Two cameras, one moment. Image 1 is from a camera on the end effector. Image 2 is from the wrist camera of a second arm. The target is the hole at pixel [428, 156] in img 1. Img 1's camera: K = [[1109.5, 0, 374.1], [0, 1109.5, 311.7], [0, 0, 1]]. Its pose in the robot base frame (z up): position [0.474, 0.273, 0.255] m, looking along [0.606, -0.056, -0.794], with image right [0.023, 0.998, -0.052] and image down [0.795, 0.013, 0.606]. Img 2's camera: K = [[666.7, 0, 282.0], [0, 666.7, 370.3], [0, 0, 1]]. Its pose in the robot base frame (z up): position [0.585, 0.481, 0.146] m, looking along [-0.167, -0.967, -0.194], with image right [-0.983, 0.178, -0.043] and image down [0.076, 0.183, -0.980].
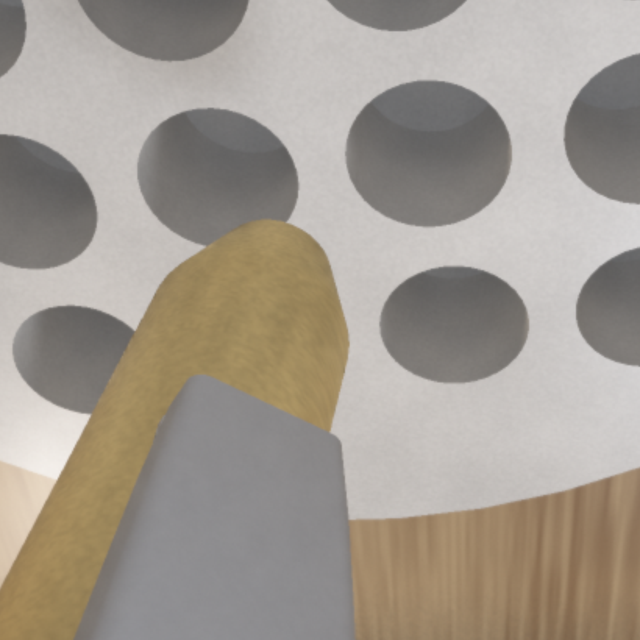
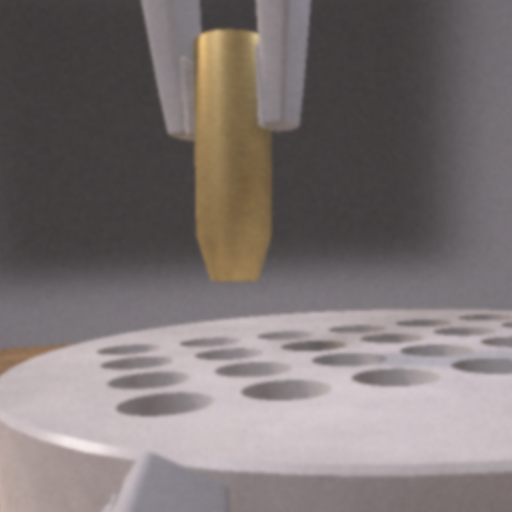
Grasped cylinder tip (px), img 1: (273, 271)
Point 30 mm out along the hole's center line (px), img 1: (425, 269)
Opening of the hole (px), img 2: (253, 369)
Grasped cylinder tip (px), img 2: (234, 280)
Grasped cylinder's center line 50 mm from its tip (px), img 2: (233, 130)
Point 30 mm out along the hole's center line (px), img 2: (249, 275)
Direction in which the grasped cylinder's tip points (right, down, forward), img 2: [0.00, 0.99, 0.11]
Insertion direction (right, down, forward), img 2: [0.04, 0.98, 0.19]
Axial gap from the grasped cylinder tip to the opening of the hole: 27 mm
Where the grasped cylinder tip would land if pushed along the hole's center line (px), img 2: (239, 359)
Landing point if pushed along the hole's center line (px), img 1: (295, 170)
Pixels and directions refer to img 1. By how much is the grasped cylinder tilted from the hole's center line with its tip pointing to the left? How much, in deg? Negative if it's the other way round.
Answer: -4
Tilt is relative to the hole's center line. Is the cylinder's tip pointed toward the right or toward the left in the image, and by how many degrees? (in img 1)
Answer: Toward the right, 4°
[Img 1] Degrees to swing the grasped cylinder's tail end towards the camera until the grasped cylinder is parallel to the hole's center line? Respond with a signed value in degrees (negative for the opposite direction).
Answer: -3
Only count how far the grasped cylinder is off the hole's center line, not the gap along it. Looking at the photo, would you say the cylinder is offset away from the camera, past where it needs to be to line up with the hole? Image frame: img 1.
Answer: Yes
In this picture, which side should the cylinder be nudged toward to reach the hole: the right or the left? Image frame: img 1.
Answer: It should be nudged toward the right.
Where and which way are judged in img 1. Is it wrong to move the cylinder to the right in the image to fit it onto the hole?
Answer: No
